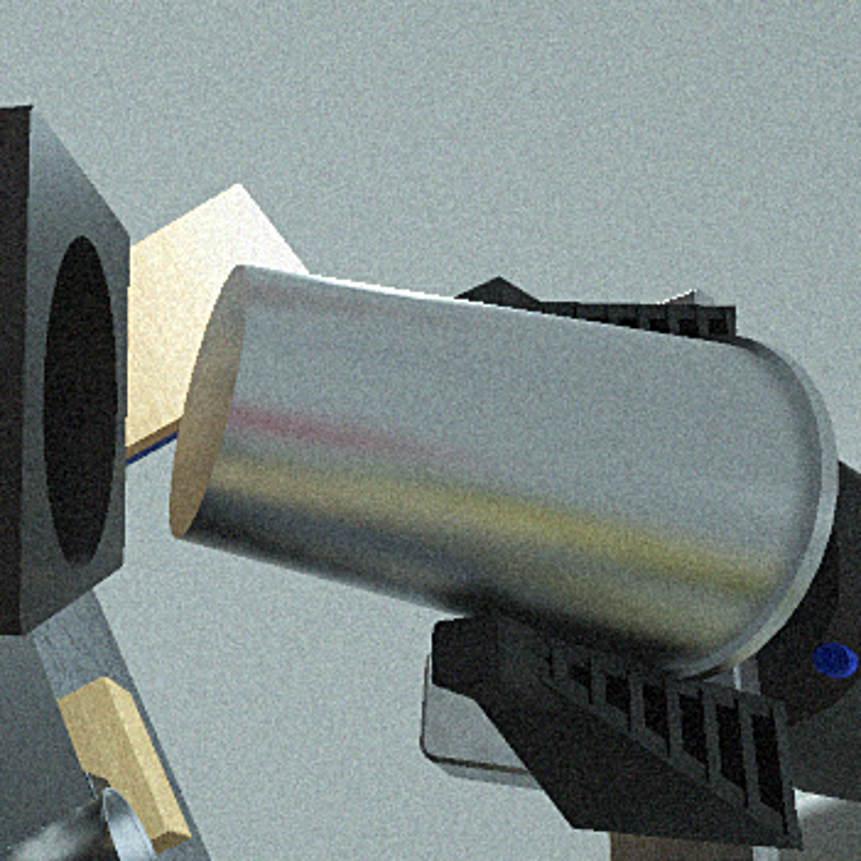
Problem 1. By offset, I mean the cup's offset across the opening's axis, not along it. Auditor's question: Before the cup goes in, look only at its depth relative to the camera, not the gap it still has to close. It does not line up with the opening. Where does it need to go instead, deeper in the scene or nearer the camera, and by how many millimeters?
Nearer the camera, 14.1 mm
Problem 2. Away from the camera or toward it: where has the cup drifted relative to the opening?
Away from it
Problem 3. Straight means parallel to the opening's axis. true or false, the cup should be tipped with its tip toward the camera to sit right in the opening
false
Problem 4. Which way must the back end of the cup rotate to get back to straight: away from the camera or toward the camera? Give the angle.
Toward the camera, 15°
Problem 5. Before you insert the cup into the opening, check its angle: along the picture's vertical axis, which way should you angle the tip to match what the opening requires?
Down
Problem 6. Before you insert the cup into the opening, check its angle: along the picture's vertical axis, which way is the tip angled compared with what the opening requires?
Up
